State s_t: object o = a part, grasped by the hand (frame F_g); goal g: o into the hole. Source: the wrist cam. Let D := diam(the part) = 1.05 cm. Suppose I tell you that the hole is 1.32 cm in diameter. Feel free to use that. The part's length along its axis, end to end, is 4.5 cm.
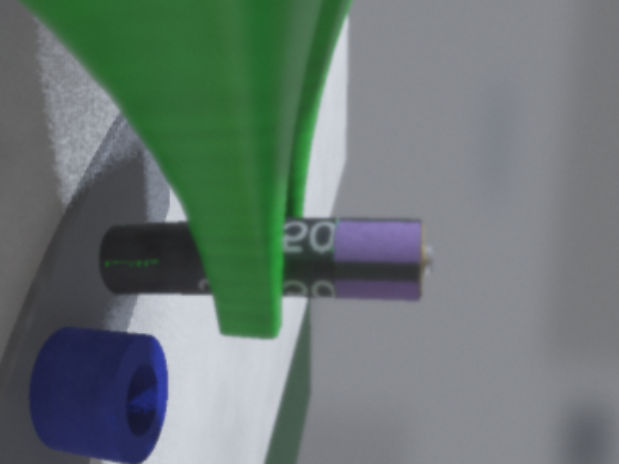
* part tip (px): (116, 259)
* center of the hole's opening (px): (143, 400)
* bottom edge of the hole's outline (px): (140, 436)
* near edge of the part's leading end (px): (97, 253)
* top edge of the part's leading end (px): (120, 226)
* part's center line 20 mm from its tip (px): (241, 257)
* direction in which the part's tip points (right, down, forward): [-0.98, -0.04, 0.20]
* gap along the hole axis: 0.6 mm
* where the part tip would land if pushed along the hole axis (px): (113, 259)
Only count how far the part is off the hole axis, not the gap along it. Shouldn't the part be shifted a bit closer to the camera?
No
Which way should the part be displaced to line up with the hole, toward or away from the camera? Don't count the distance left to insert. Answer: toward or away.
away
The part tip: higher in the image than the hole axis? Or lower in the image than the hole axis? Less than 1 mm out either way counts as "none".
higher
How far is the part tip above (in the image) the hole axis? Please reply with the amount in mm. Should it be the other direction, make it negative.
22.2
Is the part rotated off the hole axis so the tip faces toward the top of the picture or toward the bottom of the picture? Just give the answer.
down
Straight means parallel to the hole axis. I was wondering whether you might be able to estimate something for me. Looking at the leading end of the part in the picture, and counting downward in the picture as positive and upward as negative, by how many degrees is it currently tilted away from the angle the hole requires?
+2°
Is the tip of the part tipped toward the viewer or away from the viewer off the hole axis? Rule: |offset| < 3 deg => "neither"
away
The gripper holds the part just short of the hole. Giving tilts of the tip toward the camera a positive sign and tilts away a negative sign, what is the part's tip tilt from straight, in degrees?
-5°
